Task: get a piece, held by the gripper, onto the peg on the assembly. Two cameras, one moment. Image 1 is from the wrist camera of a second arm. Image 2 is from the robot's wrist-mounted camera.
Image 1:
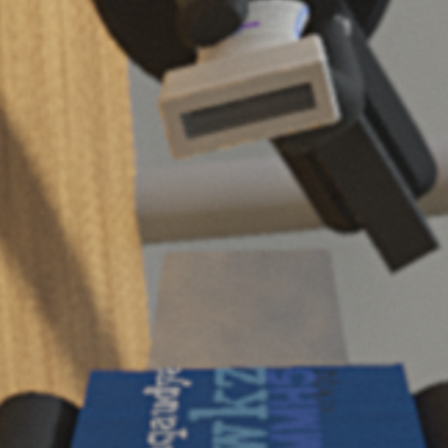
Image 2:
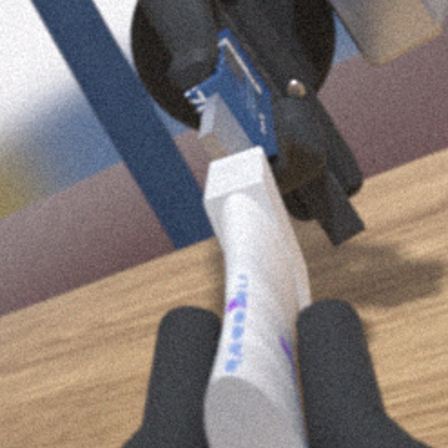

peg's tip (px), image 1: (247, 264)
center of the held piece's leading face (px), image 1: (248, 110)
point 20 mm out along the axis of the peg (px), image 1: (246, 186)
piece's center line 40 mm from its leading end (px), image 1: (248, 35)
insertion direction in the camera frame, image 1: [0.02, 0.37, -0.93]
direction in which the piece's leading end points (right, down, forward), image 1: [0.02, 0.36, -0.93]
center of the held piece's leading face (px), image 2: (259, 217)
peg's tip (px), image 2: (228, 168)
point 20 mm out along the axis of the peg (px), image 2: (226, 216)
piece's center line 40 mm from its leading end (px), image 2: (262, 408)
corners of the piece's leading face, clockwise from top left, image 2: (208, 163), (261, 145), (307, 269), (257, 285)
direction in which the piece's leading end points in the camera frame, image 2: [-0.03, -0.35, 0.94]
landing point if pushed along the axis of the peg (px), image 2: (256, 149)
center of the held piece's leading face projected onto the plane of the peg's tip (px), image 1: (249, 203)

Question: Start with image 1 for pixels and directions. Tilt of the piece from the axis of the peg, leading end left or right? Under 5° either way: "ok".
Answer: ok

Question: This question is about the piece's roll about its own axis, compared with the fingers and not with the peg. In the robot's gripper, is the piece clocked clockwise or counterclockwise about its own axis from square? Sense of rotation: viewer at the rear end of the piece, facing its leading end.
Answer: counterclockwise

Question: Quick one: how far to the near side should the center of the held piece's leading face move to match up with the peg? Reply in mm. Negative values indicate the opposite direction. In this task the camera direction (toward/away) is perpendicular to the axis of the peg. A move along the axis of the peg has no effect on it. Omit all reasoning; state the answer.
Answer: -5.3

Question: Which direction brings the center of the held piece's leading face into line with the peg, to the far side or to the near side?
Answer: far side

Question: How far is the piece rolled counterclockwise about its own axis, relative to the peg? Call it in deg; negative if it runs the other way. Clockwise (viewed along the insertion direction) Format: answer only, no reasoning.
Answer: -13

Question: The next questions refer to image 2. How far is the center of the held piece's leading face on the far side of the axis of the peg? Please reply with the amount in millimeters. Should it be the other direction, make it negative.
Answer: -3.2

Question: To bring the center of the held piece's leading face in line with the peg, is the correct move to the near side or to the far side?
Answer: far side
